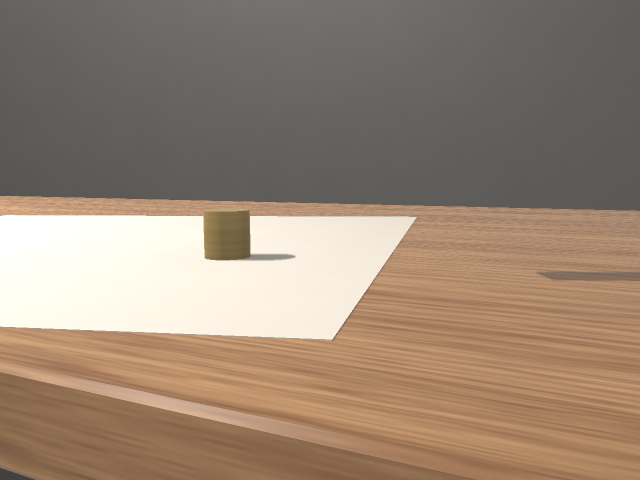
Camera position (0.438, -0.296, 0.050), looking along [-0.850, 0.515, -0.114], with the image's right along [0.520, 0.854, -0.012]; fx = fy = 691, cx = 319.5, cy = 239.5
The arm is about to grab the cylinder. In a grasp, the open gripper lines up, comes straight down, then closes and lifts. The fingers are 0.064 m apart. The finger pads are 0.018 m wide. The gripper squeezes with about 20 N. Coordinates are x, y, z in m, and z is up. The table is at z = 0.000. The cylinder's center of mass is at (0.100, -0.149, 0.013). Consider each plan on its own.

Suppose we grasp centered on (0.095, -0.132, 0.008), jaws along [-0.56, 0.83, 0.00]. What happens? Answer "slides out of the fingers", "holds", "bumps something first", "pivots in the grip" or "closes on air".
holds

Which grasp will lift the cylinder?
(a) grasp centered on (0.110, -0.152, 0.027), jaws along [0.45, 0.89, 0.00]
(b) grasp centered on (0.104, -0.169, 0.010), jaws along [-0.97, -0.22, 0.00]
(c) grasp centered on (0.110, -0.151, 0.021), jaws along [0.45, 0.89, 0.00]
(c)

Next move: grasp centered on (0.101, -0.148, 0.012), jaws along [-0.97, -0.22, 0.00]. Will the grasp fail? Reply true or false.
false

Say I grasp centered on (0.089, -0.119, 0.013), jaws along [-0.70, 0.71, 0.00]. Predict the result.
A finger hits the cylinder on the way in.

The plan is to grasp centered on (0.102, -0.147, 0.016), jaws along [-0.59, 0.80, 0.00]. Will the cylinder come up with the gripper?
Yes

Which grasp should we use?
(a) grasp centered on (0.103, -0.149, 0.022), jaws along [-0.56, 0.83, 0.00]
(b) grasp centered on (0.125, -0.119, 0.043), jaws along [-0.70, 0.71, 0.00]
(a)

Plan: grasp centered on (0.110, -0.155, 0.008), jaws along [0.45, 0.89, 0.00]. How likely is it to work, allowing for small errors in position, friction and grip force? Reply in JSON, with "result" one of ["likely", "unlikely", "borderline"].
{"result": "borderline"}

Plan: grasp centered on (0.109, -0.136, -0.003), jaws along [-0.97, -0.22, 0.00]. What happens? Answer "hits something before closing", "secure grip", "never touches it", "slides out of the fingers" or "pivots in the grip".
hits something before closing
